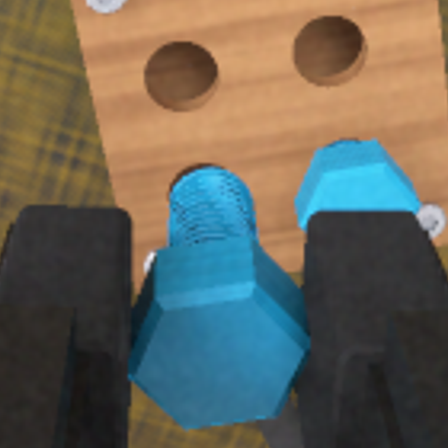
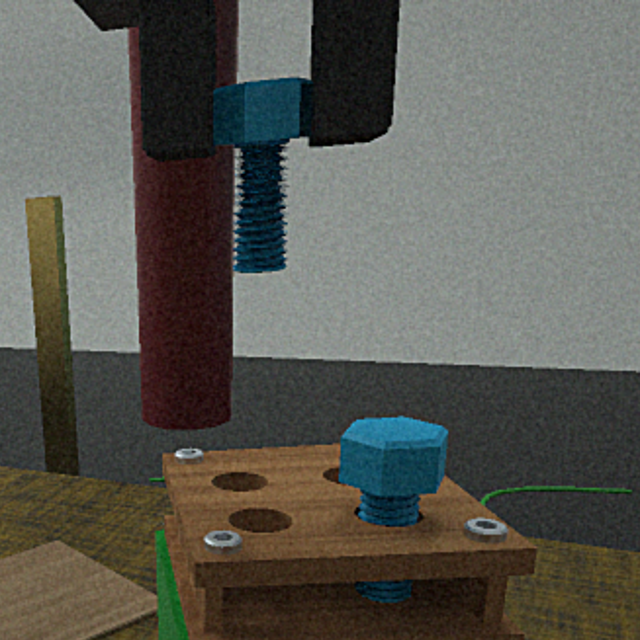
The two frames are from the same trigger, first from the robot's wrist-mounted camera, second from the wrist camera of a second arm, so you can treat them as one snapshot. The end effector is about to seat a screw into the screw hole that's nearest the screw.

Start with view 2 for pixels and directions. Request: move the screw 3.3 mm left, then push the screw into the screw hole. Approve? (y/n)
Yes. It's already straight, so go ahead.
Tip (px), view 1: [211, 204]
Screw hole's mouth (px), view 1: [181, 77]
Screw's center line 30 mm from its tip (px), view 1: [218, 355]
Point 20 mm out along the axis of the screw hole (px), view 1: [182, 128]
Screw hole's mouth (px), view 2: [239, 481]
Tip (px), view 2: [259, 269]
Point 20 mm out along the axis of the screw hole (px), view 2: [240, 387]
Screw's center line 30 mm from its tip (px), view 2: [262, 93]
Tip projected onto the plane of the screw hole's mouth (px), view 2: [256, 481]
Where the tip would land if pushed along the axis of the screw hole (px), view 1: [203, 77]
